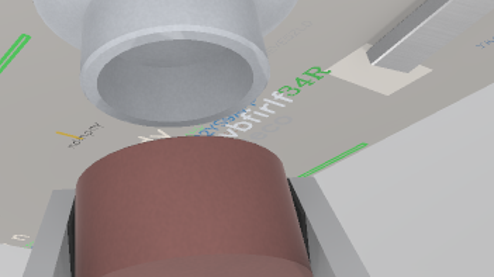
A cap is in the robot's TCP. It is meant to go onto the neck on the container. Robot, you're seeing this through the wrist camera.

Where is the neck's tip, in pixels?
(174, 84)
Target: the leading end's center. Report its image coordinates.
(179, 183)
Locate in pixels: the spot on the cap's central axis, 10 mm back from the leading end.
(185, 231)
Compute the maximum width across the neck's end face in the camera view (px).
184
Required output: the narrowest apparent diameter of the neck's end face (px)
96
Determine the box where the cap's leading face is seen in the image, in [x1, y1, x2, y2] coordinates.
[75, 134, 283, 222]
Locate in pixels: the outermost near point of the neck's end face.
(170, 31)
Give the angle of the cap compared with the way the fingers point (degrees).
42.6
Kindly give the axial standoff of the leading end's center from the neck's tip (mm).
12.7
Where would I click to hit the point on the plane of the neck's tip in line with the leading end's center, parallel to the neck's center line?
(175, 130)
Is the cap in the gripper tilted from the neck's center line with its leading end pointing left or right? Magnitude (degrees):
2.6° left
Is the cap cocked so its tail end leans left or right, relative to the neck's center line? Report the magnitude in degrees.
2.6° right
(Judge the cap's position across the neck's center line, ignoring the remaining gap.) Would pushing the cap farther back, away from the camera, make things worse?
Yes
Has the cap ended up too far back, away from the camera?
Yes
